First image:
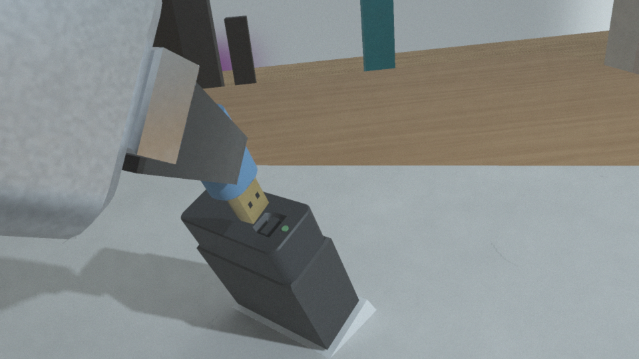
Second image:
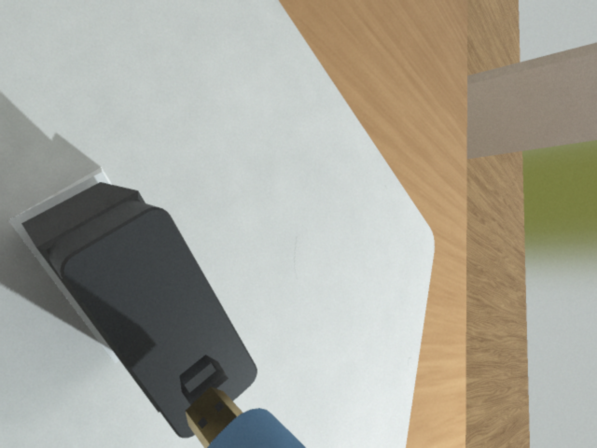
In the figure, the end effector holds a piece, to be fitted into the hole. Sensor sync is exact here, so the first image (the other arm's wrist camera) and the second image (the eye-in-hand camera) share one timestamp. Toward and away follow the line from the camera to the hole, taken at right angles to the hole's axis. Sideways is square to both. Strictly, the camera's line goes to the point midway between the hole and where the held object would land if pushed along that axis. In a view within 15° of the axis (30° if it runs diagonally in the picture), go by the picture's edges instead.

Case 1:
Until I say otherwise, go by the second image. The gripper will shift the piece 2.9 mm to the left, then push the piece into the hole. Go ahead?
Not yet. That move goes the wrong way. Tilt the piece's tail end 2 degrees nearer to the camera, pivoting on its tip. Turn it 6 degrees clockwise, as seen from its tail end. Shift the piece 2.9 mm to the right. Then push it straight in.
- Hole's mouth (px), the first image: (268, 223)
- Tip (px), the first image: (251, 211)
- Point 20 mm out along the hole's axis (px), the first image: (240, 173)
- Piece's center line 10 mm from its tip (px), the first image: (237, 186)
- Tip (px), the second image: (208, 409)
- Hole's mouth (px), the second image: (202, 379)
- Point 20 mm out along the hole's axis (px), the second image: (252, 430)
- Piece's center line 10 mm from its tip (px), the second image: (233, 441)
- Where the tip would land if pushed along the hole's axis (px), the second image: (190, 390)
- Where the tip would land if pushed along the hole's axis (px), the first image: (262, 230)
